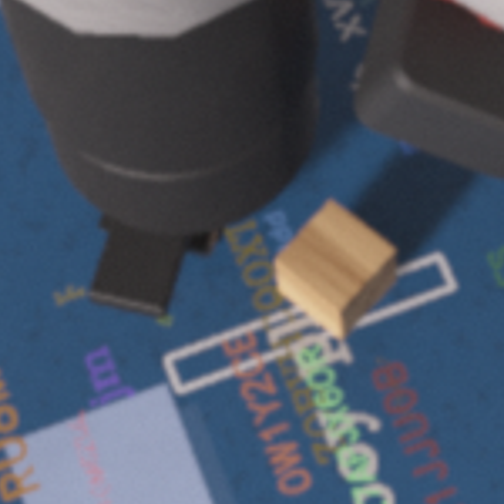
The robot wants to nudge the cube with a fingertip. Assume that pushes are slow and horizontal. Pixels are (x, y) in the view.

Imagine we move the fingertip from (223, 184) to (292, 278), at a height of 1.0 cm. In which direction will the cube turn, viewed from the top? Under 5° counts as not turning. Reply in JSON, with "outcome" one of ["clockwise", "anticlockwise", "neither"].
{"outcome": "anticlockwise"}

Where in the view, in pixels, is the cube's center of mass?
(336, 270)
